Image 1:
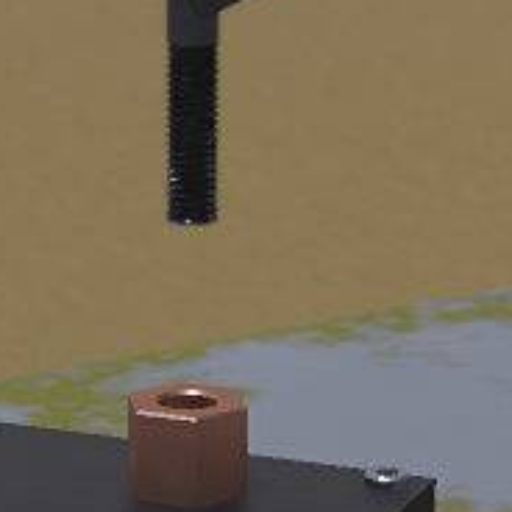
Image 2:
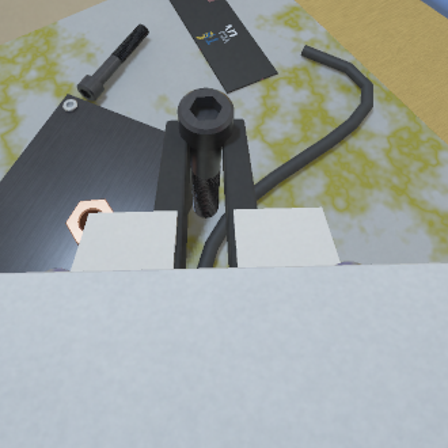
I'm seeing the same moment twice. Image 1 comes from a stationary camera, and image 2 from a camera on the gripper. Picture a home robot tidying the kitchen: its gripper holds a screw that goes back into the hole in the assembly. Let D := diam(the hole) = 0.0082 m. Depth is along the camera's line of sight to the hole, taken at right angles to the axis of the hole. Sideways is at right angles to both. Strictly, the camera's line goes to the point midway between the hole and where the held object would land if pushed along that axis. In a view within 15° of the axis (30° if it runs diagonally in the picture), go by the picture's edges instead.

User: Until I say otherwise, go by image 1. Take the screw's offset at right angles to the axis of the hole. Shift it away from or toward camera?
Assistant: Toward
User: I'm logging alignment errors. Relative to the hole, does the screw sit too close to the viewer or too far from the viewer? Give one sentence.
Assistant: It sits too far from the viewer.
